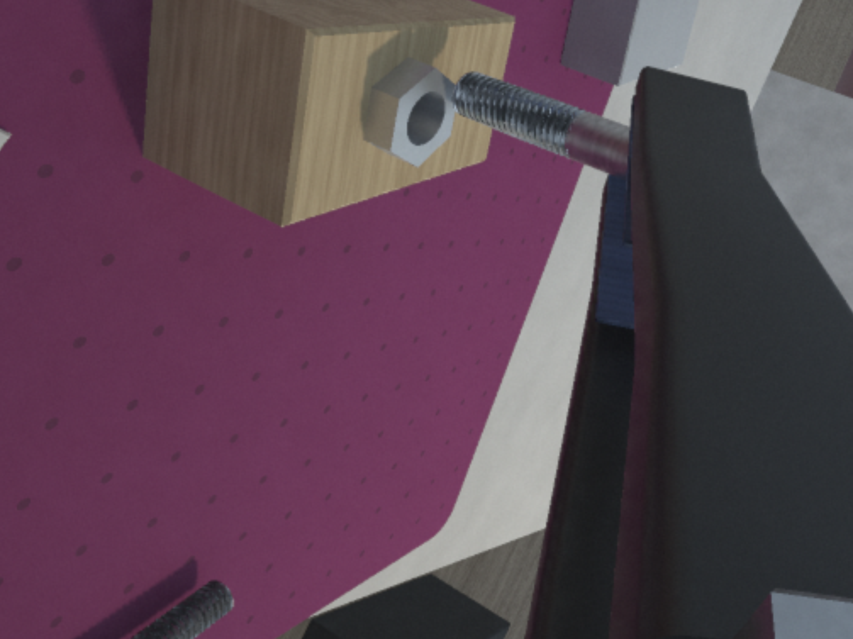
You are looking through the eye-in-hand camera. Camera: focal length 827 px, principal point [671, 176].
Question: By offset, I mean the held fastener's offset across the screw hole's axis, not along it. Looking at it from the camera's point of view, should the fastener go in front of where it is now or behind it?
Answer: front

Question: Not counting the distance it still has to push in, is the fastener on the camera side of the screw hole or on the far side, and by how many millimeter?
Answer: On the far side, 7 mm.

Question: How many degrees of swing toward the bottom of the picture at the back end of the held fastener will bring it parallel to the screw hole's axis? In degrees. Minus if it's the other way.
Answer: 1

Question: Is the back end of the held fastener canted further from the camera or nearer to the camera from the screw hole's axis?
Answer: nearer

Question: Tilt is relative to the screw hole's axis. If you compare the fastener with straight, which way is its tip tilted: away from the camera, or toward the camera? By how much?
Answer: Away from the camera, 9 degrees

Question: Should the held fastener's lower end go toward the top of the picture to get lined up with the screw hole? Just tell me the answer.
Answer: no
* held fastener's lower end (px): [468, 93]
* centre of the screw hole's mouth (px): [426, 118]
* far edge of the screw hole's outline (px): [441, 124]
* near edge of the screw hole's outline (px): [410, 112]
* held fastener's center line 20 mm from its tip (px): [542, 121]
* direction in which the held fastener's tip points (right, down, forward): [-0.84, -0.32, 0.44]
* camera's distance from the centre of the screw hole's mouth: 17.3 cm
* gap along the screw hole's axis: 2 mm
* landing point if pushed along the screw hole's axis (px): [460, 90]
